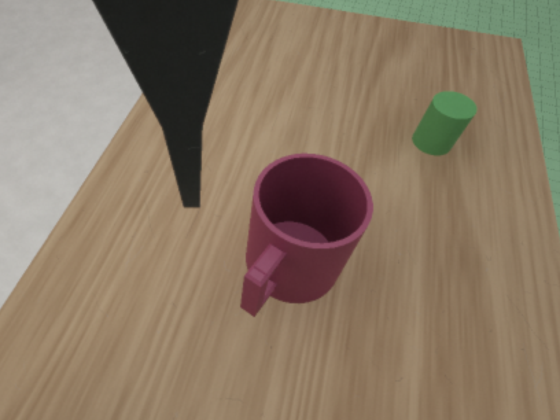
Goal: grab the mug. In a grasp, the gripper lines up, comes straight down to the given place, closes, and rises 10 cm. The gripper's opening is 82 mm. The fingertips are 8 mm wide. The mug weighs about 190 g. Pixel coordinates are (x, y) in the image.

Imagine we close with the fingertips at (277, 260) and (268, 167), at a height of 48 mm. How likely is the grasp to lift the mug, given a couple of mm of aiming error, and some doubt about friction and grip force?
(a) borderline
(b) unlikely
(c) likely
b
